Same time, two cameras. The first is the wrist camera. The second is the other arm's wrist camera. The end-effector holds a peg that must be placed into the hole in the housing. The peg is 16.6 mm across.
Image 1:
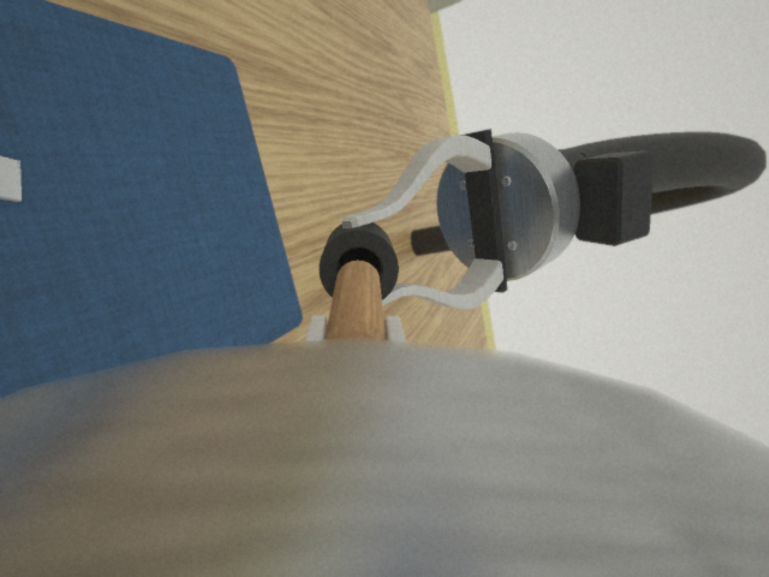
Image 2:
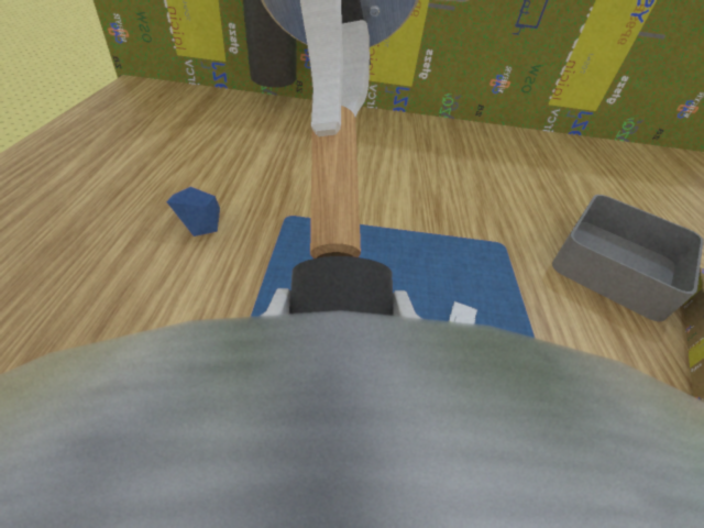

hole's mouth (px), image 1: [359, 270]
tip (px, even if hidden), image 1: [358, 279]
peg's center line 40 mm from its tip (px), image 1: [356, 322]
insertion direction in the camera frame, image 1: [-0.06, -0.30, 0.95]
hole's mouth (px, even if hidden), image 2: [342, 274]
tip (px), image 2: [335, 259]
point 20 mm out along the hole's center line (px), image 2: [343, 218]
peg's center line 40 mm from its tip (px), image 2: [334, 158]
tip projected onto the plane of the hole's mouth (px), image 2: [335, 274]
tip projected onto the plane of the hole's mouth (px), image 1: [358, 275]
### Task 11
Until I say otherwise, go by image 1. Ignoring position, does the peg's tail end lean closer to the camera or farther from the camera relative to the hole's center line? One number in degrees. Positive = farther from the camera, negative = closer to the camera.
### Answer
2
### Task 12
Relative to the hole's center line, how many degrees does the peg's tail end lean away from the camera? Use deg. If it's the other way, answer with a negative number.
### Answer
2
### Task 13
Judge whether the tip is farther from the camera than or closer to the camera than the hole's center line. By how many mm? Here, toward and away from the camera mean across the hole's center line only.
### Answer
farther, 2.4 mm
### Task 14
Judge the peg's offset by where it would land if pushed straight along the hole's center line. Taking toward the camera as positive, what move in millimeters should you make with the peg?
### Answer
2.4 mm
